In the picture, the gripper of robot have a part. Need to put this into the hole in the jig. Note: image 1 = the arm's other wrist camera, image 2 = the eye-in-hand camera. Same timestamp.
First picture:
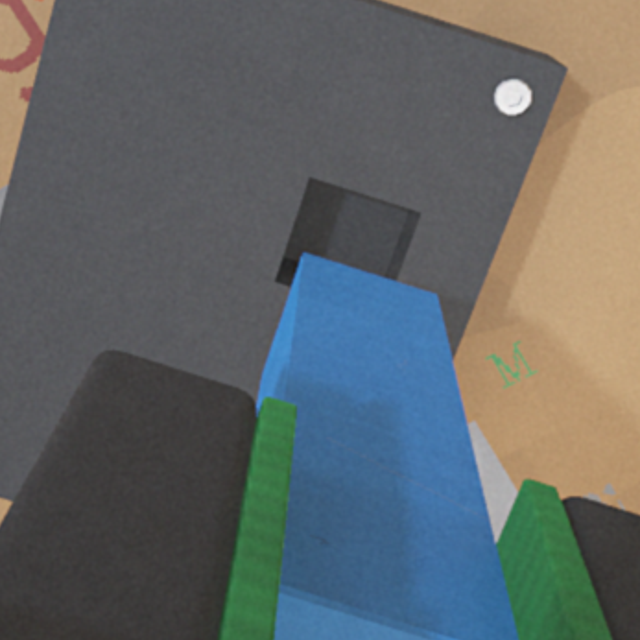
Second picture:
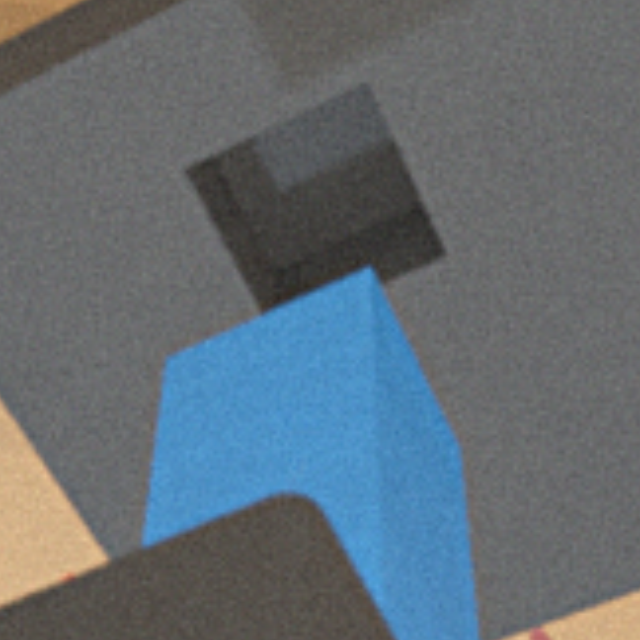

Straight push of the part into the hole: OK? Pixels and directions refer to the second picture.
Yes. It's lined up and straight, so guide it straight in.
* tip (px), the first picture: (348, 333)
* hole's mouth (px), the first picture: (346, 247)
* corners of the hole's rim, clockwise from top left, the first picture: (309, 176), (421, 212), (383, 316), (274, 282)
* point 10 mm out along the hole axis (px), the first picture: (346, 273)
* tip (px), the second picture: (315, 401)
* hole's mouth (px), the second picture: (317, 213)
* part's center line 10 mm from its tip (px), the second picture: (314, 485)
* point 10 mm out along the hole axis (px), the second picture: (317, 274)
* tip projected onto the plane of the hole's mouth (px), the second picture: (317, 211)
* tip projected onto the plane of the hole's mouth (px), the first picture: (348, 248)

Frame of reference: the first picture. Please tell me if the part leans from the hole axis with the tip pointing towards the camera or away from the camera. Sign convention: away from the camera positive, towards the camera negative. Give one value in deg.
0

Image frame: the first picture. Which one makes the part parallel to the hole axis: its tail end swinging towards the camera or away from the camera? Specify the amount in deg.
0°
